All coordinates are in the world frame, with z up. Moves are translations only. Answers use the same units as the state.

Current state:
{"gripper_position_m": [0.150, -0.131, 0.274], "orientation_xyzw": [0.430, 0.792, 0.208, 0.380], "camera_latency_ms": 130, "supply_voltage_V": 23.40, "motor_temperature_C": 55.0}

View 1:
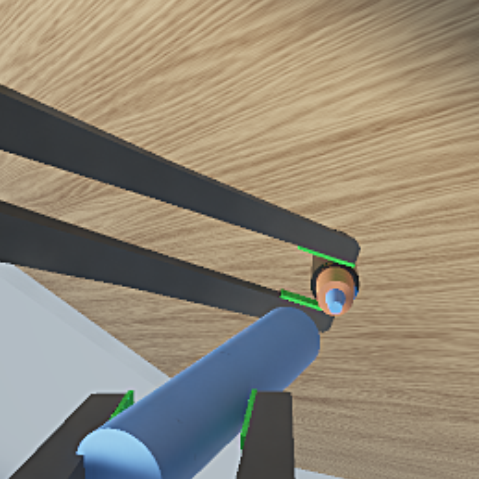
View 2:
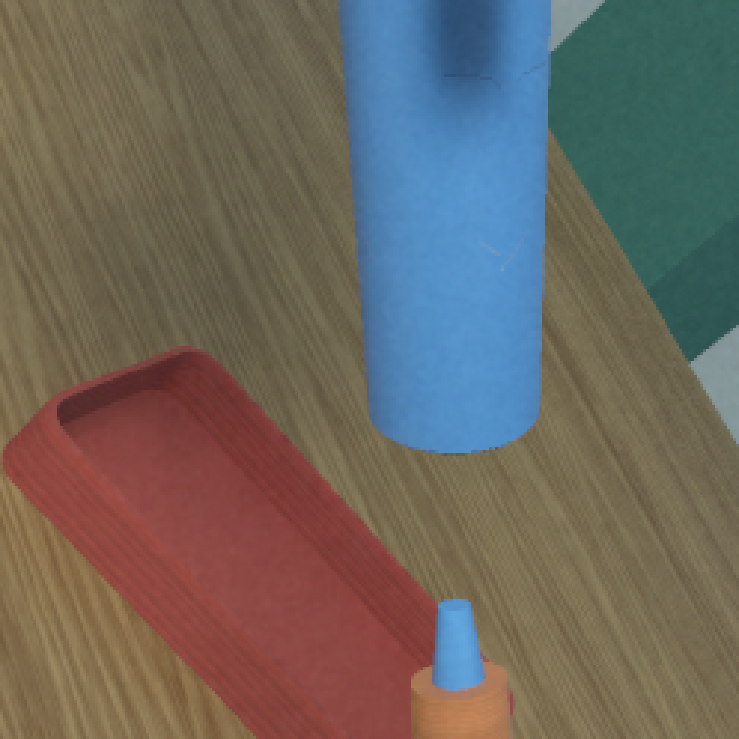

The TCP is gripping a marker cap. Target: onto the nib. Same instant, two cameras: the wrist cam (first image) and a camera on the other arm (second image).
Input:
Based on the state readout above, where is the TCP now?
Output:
[0.150, -0.131, 0.274]
